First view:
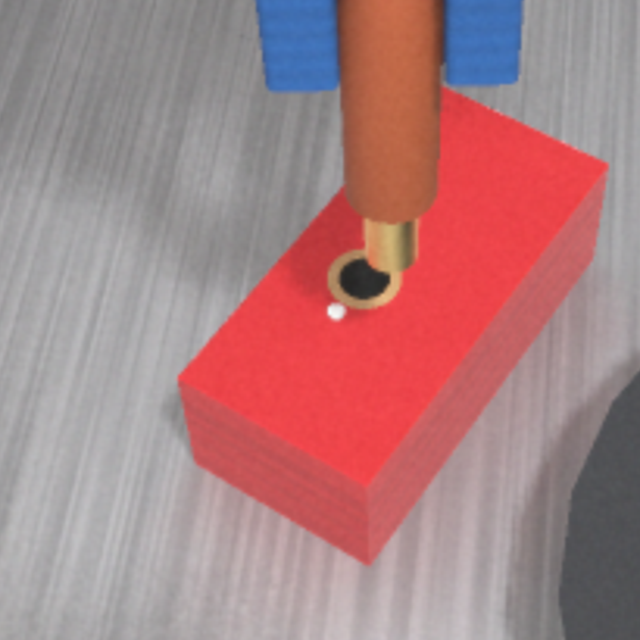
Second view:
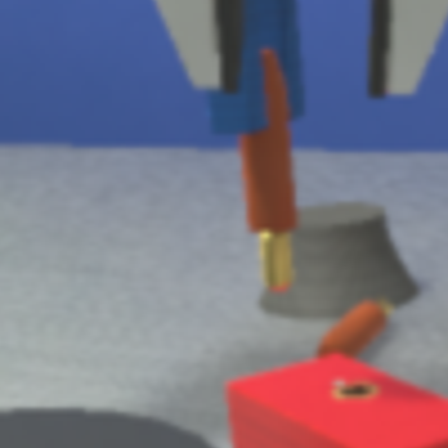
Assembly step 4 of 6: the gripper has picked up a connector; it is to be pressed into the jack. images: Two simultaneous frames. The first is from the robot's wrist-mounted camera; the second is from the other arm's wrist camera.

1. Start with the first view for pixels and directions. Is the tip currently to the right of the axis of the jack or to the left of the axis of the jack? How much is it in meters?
0.003 m right
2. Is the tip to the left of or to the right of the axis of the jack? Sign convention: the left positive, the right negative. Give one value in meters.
-0.003
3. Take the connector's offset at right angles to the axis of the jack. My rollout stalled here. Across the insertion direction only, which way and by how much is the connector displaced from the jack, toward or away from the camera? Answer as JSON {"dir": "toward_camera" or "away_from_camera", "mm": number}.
{"dir": "toward_camera", "mm": 12}
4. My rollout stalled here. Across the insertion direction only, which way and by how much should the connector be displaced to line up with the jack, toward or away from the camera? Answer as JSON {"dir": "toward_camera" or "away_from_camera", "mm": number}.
{"dir": "away_from_camera", "mm": 12}
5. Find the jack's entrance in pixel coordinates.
(364, 278)
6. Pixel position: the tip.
(391, 256)
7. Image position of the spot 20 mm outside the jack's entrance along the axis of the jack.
(361, 167)
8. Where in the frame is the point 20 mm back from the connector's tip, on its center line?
(391, 124)
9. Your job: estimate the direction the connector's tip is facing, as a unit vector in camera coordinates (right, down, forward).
[0.01, 0.57, 0.82]
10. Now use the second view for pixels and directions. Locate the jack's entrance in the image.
(355, 391)
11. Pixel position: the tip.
(278, 286)
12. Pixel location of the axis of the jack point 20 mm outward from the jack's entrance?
(347, 287)
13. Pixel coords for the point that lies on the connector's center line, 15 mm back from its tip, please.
(271, 206)
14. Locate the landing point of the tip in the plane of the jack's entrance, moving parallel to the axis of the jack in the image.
(288, 392)
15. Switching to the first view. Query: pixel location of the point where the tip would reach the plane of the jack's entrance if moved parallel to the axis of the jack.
(392, 366)
